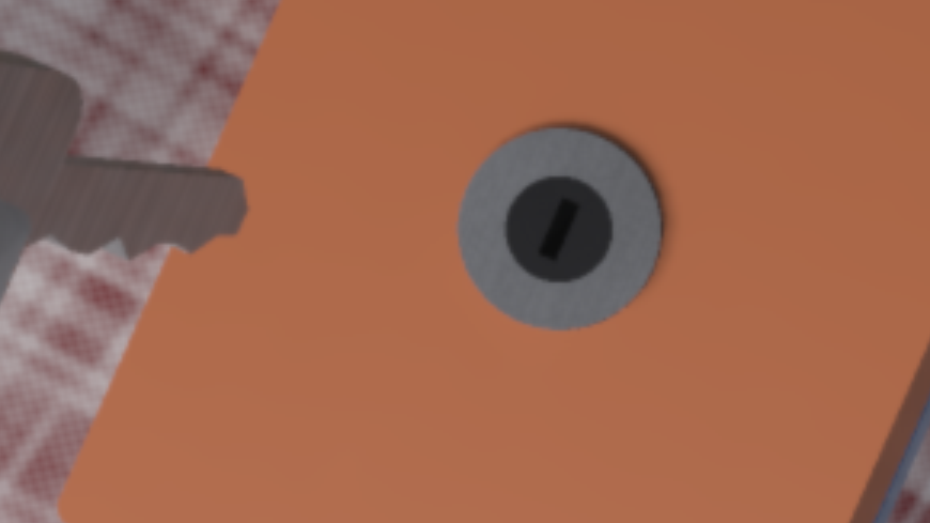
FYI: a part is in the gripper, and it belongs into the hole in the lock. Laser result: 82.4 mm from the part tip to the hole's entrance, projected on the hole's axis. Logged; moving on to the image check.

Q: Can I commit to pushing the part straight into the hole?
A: Yes. It's lined up and straight, so slide it straight in.
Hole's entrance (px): (559, 229)
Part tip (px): (231, 217)
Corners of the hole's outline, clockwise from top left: (562, 197), (580, 205), (555, 261), (537, 253)
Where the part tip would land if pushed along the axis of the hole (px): (558, 229)
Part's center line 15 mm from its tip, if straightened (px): (126, 213)
